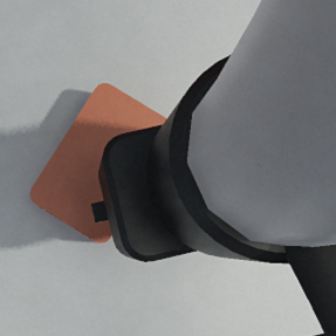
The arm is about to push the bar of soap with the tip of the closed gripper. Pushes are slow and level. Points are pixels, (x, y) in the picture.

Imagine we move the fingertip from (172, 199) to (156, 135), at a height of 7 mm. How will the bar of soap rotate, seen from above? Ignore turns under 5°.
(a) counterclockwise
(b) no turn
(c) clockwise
a
